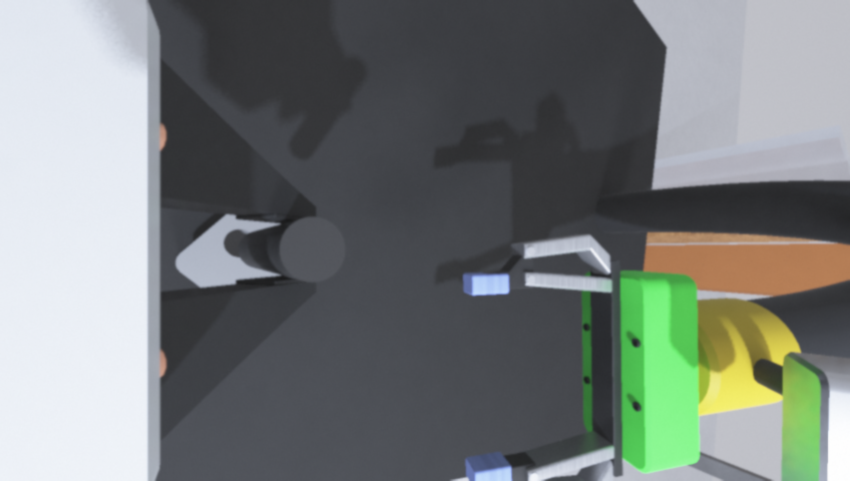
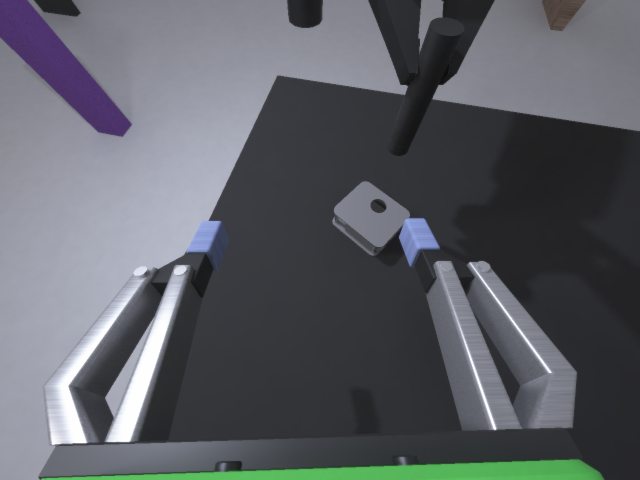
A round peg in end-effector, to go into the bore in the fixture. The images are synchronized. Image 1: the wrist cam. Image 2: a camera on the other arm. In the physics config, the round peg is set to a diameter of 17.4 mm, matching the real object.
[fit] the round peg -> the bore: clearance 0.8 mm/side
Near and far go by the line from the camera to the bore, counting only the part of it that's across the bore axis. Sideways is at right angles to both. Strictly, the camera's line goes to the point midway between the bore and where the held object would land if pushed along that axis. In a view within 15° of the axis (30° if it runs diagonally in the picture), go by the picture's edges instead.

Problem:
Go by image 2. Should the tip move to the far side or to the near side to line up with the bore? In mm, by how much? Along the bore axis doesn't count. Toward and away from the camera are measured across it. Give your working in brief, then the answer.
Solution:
Tip at x=397, y=147, bore at x=378, y=205
Gap along the axis ≈ 85.6 mm
Pushed straight in, it lands at x=374, y=204
Its miss has a component of 0.2 px to the far side
Scale that way ≈ 0.73 px/mm
Offset = 0.2 / 0.73 = 0.3 mm
So: 0.3 mm to the near side

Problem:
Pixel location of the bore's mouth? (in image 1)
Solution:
x=240, y=243

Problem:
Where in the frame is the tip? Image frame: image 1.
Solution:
x=259, y=249

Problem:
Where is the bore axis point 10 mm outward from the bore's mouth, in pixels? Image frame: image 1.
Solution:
x=242, y=243

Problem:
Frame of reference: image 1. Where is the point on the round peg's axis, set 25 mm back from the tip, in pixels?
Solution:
x=270, y=249

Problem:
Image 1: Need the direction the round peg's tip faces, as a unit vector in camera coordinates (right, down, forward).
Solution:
[-0.58, 0.00, 0.82]

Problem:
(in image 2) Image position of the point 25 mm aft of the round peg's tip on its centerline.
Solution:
x=408, y=121

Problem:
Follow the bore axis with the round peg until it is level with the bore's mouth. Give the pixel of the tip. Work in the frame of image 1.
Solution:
x=236, y=249

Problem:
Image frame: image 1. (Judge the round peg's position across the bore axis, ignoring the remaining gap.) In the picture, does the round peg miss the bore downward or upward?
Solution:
It misses downward in the picture.

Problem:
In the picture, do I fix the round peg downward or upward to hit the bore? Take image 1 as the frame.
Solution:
Fix it upward in the picture.

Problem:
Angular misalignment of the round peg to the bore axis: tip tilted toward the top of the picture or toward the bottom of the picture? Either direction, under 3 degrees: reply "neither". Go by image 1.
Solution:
neither
